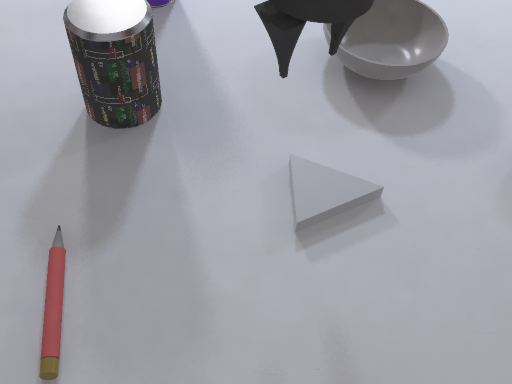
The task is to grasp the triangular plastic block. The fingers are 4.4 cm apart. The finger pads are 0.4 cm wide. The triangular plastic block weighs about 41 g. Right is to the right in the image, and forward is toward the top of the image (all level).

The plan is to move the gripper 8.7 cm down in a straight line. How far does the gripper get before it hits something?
All the way
